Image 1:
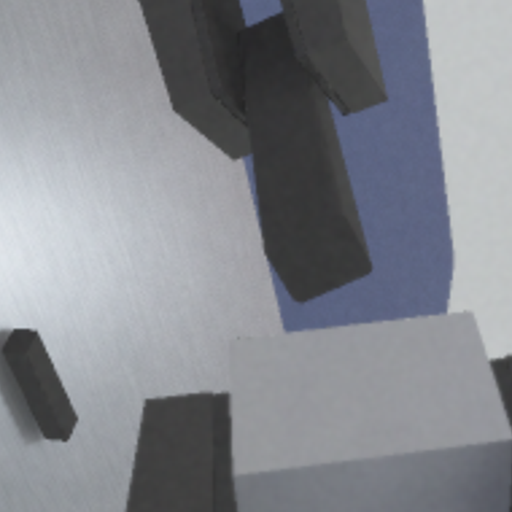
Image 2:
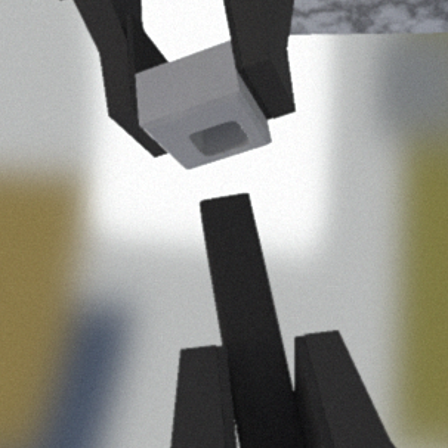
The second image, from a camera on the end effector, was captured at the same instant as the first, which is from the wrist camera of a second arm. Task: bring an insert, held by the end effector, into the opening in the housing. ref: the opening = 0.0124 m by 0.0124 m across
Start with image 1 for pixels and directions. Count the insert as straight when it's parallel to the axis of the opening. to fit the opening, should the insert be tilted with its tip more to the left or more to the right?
left

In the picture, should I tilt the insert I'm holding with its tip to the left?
Yes

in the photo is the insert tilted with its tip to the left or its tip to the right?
right

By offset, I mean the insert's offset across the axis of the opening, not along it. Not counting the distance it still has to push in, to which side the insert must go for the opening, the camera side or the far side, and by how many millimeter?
To the far side, 4.4 mm.
